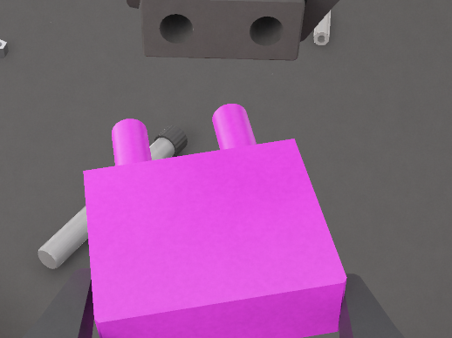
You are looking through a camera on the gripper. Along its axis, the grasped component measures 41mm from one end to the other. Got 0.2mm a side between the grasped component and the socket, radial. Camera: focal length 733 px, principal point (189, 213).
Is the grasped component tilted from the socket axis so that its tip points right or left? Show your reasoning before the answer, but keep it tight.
Tip at (179, 122)
30 mm back along its center line: (209, 263)
If it were straight, that would be at (168, 263)
The difference has a component of 41.3 px right
At about 7.4 px/mm, that's 41.3 / 7.4 = 5.6 mm
Its back end leans asin(5.6 / 30) = 11° that way, so its tip points left
=> Left
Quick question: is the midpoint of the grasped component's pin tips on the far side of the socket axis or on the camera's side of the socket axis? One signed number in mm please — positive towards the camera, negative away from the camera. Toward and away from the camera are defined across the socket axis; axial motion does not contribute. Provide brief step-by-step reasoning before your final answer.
Tip at (179, 122), socket at (221, 30)
Gap along the axis ≈ 23.9 mm
Pushed straight in, it lands at (185, 41)
Its miss has a component of 12.4 px away from the camera
Scale that way ≈ 4.7 px/mm
Offset = 12.4 / 4.7 = 2.6 mm
=> -2.6
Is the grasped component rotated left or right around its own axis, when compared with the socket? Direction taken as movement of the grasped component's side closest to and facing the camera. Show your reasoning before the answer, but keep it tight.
Across its tip, its midline runs from (112, 132) to (245, 112)
Matched to the socket, that would run from (111, 128) to (245, 116)
So it's rolled about 4° left
=> Left
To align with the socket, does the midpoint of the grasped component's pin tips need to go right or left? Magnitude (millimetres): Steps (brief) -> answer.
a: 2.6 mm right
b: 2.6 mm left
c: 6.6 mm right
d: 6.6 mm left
Tip at (179, 122), socket at (221, 30)
Gap along the axis ≈ 23.9 mm
Pushed straight in, it lands at (185, 41)
Its miss has a component of 35.6 px left
Scale that way ≈ 5.42 px/mm
Offset = 35.6 / 5.42 = 6.6 mm
=> c
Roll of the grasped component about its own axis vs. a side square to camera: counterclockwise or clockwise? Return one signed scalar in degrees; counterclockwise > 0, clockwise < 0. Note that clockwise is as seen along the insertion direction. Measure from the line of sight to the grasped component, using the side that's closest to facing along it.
-5
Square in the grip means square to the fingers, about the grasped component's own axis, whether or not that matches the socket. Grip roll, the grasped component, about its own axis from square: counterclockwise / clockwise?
Counterclockwise
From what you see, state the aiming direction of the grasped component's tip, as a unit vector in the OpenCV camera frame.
[-0.15, -0.72, 0.68]
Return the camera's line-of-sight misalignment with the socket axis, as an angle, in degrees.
32
